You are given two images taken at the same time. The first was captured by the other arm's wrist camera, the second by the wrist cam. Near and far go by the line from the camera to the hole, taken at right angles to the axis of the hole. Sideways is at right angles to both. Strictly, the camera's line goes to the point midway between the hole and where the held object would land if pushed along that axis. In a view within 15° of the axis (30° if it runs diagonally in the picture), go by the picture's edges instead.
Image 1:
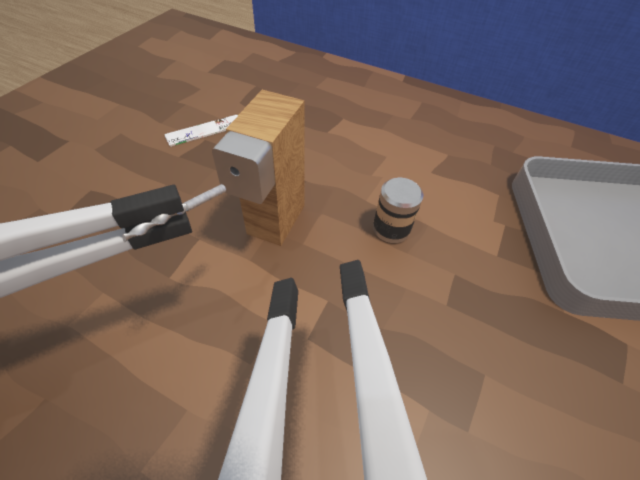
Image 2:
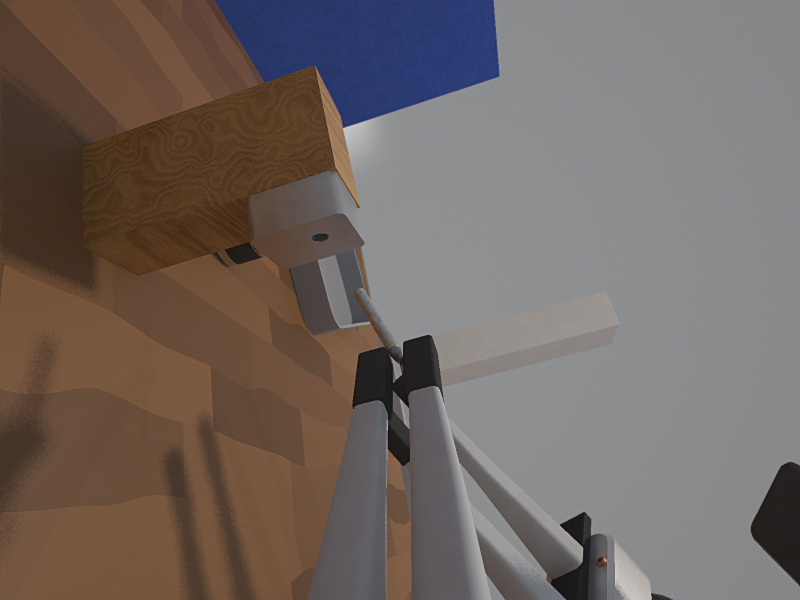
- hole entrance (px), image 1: [234, 171]
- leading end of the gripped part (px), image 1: [223, 188]
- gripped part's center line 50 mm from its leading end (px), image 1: [140, 230]
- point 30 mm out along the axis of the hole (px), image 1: [204, 208]
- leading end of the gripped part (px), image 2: [358, 291]
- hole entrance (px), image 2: [320, 238]
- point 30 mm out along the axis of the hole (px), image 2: [334, 318]
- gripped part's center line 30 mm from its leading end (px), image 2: [400, 360]
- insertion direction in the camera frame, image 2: [-0.21, -0.92, 0.34]
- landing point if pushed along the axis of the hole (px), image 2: [347, 239]
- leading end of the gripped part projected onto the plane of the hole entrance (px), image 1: [243, 163]
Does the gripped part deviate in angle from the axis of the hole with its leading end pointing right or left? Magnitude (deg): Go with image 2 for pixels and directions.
left, 17°
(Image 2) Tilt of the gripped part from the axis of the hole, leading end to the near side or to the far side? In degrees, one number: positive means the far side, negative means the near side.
13
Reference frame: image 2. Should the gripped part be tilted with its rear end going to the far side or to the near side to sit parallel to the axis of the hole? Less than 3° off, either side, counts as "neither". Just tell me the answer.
far side
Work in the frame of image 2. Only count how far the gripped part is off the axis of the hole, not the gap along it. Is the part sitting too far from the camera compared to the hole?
Yes
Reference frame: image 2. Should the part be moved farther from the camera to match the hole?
No
